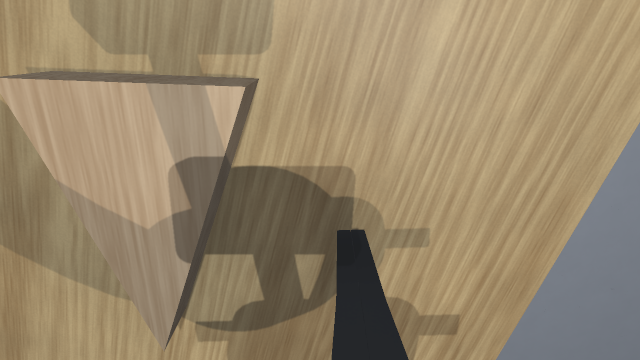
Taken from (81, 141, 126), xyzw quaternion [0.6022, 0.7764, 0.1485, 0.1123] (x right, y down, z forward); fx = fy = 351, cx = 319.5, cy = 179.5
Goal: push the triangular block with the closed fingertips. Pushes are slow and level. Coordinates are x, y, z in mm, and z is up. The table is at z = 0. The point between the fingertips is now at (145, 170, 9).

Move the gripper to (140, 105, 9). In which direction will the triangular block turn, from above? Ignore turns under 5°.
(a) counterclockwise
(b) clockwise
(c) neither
c
